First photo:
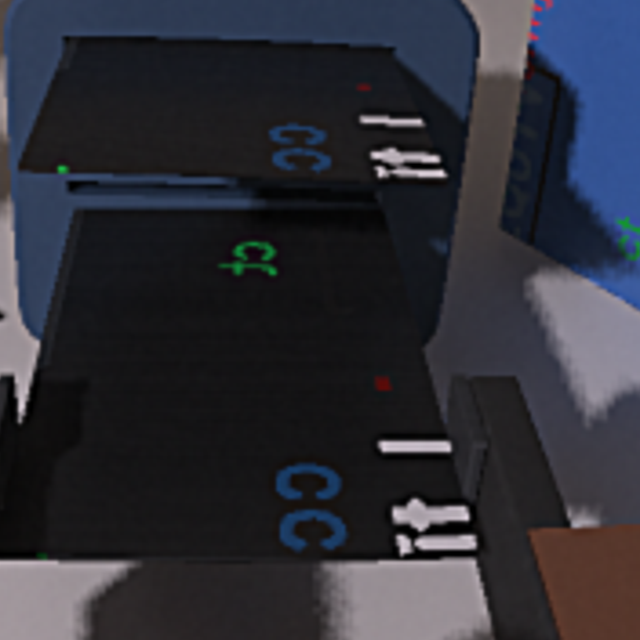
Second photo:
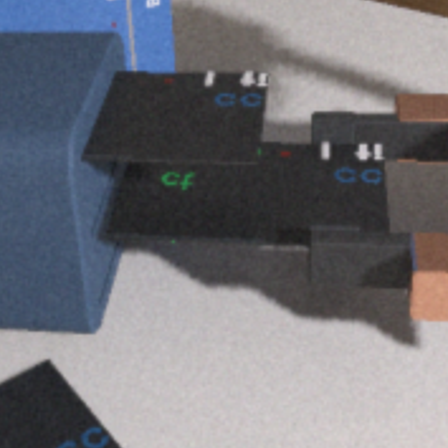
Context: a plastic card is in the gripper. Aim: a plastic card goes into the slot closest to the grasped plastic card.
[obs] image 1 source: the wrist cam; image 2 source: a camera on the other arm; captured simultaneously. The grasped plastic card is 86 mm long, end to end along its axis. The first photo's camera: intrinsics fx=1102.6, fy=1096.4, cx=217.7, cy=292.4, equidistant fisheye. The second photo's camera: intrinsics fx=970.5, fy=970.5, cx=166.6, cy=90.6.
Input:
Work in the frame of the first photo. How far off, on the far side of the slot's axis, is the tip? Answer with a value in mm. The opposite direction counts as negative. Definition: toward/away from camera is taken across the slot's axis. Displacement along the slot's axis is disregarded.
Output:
1.5

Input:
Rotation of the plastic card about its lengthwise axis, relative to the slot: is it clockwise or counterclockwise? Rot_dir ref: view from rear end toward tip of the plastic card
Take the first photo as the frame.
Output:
Counterclockwise

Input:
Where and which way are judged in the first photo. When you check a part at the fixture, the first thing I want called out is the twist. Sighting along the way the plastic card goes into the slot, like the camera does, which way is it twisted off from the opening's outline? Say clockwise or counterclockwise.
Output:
counterclockwise
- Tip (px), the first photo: (228, 208)
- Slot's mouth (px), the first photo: (223, 191)
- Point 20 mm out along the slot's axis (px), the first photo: (224, 245)
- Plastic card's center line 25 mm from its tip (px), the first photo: (230, 280)
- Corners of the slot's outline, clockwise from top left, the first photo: (66, 180), (380, 190), (378, 203), (66, 194)
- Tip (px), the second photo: (120, 185)
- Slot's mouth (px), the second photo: (108, 183)
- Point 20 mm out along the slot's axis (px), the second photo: (168, 185)
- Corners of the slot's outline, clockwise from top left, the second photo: (123, 135), (124, 141), (91, 238), (90, 231)
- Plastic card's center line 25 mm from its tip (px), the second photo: (195, 188)
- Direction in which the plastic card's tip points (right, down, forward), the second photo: [-0.99, -0.01, 0.16]
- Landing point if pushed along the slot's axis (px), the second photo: (109, 185)
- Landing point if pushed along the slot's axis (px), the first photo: (228, 199)

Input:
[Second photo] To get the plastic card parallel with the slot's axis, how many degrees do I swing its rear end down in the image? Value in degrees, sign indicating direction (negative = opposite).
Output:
0

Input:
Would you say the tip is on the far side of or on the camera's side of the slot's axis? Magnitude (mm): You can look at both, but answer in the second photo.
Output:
1.6 mm to the far side

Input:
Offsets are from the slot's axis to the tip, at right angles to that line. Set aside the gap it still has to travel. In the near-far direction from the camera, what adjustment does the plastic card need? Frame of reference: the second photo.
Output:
Move it nearer the camera.
